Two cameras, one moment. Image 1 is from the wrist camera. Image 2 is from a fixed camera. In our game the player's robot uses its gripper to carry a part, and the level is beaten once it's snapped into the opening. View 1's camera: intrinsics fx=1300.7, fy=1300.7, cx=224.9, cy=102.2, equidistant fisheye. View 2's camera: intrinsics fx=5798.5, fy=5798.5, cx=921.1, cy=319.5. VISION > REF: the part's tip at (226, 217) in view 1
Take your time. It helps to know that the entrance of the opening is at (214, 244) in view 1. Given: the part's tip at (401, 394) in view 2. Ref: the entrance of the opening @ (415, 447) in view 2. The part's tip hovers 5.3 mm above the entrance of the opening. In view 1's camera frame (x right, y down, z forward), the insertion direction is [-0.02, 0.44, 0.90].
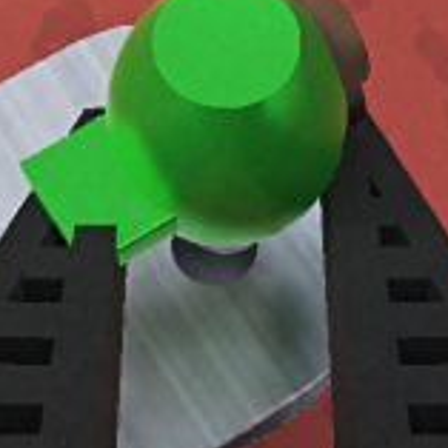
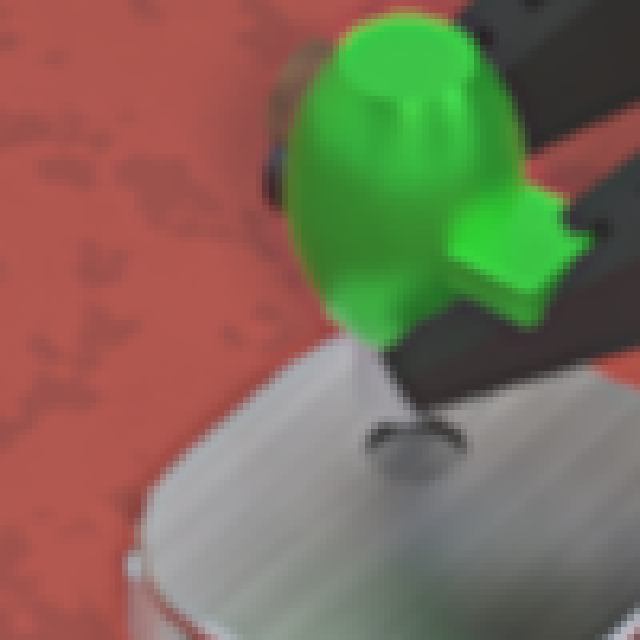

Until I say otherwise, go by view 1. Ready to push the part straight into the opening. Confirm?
Not yet. Shift the part 1.0 mm left and 1.0 mm toward the camera. Then guide it straight in.
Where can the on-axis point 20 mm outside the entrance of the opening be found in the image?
(218, 167)
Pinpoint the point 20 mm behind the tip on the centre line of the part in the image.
(226, 131)
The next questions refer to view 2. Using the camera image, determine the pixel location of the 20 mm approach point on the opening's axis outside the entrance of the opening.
(417, 263)
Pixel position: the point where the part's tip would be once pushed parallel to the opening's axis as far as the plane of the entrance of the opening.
(400, 442)
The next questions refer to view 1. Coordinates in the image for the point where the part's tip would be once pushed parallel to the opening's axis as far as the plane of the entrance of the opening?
(224, 236)
